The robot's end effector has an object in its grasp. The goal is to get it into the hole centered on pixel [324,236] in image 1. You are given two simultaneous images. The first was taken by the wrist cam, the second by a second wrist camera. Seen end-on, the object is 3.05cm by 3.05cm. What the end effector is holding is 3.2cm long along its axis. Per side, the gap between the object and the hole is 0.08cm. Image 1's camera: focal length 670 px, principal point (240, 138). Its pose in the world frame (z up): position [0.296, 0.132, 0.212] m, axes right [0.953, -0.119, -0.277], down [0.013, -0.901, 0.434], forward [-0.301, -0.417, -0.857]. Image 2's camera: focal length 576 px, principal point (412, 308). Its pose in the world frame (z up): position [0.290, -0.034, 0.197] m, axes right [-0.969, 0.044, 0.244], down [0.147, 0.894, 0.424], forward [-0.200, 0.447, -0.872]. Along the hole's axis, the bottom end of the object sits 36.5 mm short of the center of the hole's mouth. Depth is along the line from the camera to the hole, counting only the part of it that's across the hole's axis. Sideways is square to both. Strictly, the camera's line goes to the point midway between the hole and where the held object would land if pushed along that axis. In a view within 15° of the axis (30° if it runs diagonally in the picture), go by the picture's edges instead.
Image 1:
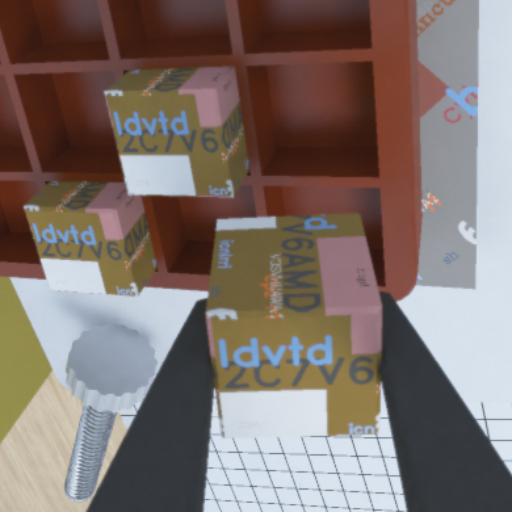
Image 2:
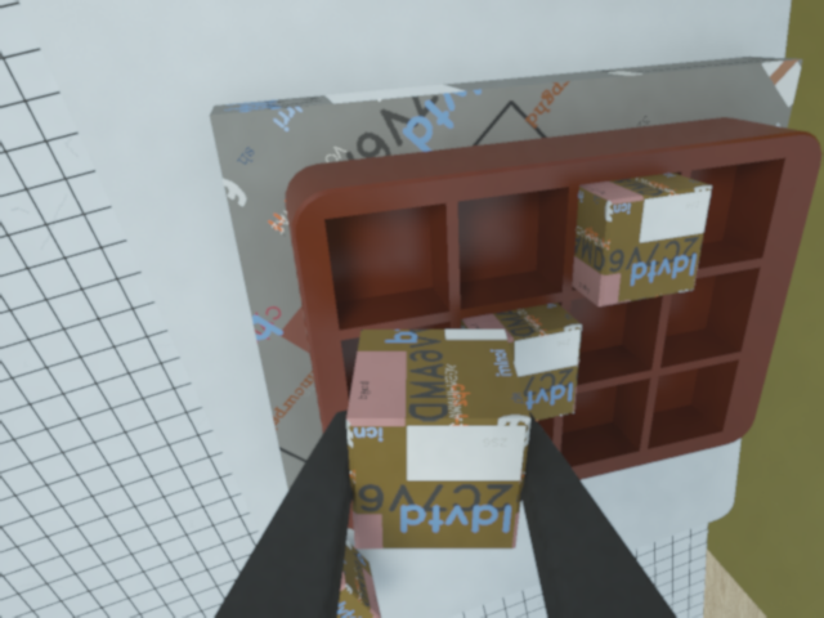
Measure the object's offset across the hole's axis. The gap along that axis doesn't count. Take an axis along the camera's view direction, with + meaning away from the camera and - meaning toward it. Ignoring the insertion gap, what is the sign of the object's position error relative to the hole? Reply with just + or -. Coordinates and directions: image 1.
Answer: -
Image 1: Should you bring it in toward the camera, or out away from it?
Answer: Out away from it
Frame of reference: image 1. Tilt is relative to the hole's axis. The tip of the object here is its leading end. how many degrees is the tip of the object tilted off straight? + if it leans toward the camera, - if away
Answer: -4.9°
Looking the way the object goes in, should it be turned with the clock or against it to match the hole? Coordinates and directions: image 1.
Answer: Against it
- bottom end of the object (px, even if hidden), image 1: (291, 272)
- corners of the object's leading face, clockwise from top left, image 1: (222, 220), (355, 214), (355, 320), (232, 324)
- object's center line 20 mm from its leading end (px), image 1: (294, 332)
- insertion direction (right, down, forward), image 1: [0.28, -0.43, 0.86]
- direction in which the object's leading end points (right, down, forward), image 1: [0.04, -0.42, 0.91]
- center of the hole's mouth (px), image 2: (391, 268)
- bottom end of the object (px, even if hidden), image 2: (431, 386)
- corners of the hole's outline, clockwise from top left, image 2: (324, 219), (446, 202), (450, 311), (339, 330)
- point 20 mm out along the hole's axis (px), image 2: (409, 298)
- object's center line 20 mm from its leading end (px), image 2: (434, 444)
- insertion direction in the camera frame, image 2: [-0.24, -0.42, 0.87]
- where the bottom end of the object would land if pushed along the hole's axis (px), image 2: (396, 316)
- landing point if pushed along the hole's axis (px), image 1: (319, 191)
